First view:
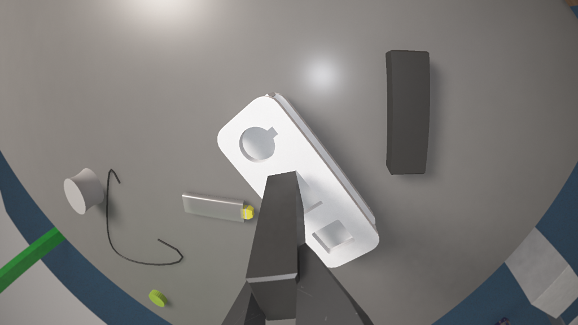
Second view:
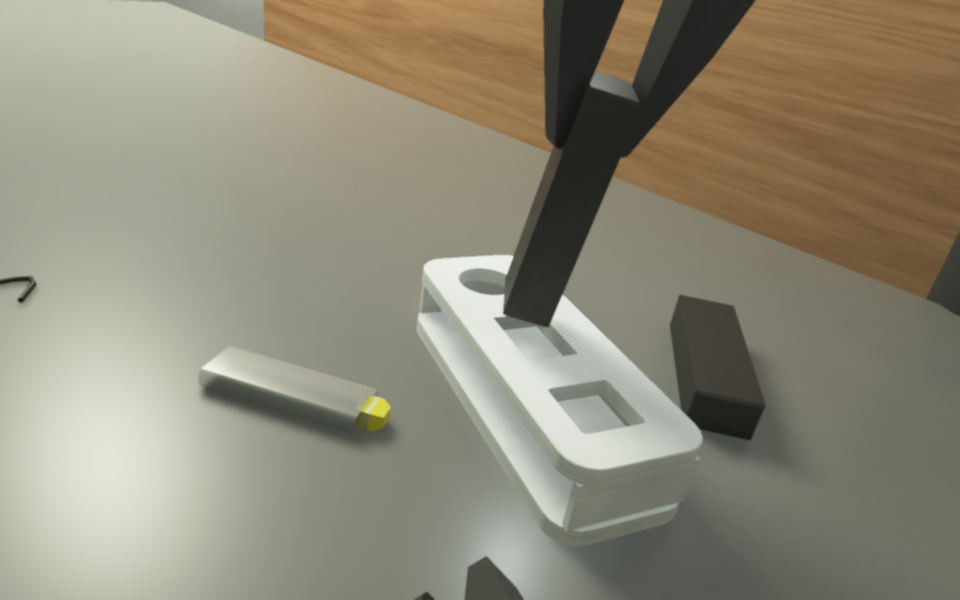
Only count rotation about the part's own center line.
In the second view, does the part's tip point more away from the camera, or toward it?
away
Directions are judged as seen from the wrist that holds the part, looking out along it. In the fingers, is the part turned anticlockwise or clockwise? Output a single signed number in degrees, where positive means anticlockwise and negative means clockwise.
-26
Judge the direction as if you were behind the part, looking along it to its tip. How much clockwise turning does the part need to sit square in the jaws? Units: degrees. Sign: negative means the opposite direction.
-26
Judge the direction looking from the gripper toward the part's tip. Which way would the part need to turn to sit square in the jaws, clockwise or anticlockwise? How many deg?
anticlockwise, 26°
